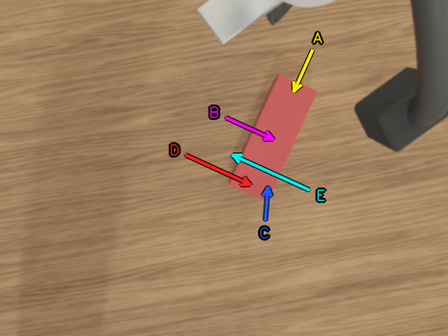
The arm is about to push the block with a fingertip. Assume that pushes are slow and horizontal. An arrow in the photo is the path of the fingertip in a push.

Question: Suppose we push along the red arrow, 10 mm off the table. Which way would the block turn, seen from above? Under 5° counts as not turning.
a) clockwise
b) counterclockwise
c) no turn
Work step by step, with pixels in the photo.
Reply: The push goes from (186, 155) to (249, 184).
In the photo, it goes mostly right.
The center of mass is at (270, 137).
The push's line passes below the center of mass.
Pushing right, below the center of mass, turns it counterclockwise.
Answer: b
